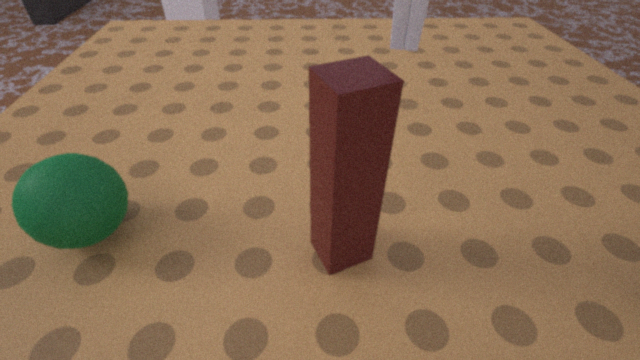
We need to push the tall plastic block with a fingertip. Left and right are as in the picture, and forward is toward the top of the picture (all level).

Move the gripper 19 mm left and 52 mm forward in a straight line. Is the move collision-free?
Yes.
